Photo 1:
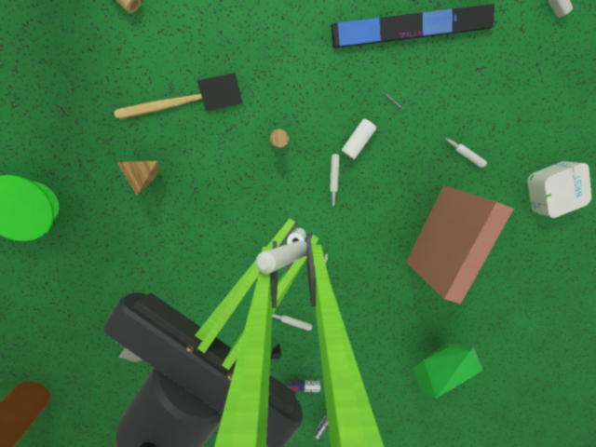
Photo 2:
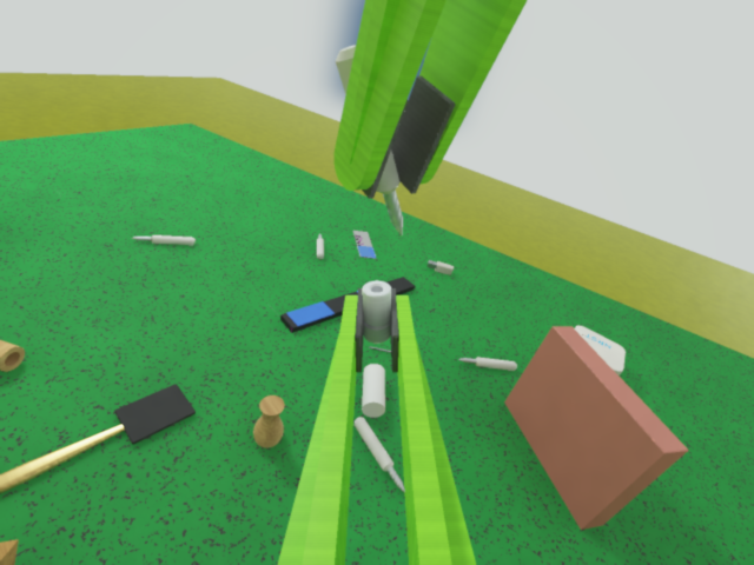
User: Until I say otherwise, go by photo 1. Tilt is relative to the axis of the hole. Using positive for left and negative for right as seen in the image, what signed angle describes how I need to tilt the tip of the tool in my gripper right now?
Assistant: 16°
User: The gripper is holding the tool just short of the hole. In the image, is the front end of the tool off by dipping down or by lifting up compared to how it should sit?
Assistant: down
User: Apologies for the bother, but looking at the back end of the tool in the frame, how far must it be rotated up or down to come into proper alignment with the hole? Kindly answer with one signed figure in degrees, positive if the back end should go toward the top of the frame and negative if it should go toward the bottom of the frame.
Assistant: -4°
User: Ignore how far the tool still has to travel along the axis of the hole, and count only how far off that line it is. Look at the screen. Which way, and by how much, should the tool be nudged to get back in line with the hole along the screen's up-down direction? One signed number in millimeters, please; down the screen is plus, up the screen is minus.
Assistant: +2.2 mm
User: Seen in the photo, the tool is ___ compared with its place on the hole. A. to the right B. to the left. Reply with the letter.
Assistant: A
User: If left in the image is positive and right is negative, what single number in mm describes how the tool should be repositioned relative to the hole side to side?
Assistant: +12.4 mm
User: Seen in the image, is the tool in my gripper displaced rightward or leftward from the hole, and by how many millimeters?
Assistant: Rightward, 12.4 mm
